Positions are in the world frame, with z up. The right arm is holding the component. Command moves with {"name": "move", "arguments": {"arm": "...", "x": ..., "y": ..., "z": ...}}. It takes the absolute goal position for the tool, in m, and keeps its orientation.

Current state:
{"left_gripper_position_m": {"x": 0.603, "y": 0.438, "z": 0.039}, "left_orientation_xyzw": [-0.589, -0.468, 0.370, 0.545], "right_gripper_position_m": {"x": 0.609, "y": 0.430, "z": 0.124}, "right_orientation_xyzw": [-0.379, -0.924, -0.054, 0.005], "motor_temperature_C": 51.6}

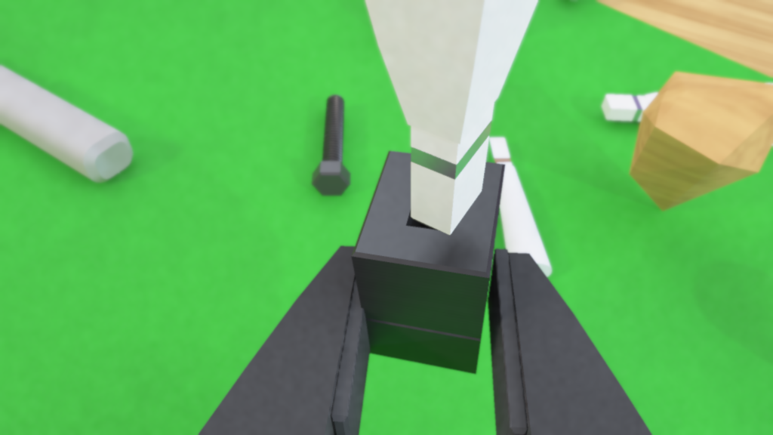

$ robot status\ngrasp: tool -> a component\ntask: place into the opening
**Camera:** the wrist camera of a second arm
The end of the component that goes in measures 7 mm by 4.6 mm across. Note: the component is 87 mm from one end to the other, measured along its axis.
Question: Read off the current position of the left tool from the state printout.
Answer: {"x": 0.603, "y": 0.438, "z": 0.039}
